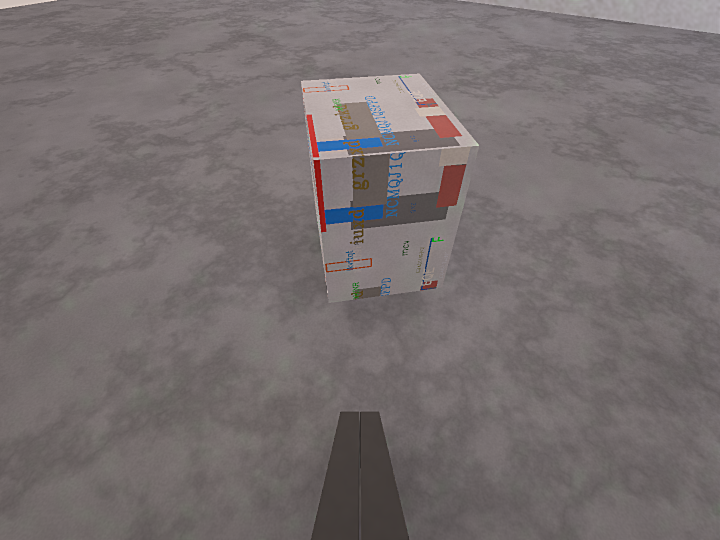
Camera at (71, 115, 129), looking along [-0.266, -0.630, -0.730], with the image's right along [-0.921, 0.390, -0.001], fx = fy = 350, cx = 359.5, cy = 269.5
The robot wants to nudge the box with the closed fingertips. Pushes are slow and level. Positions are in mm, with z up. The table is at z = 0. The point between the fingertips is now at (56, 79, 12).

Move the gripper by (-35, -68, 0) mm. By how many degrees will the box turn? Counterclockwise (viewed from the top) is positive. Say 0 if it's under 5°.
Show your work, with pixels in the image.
The push goes from (359, 431) to (371, 261).
In the image, it goes mostly up.
The center of mass is at (374, 188). Projected to the push's height, it's at (372, 228).
The push's line passes through the center of mass.
Pushing up, through the center of mass, slides it with almost no turn.
Answer: 0

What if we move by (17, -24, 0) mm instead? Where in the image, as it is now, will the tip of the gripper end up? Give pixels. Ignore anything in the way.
(288, 385)
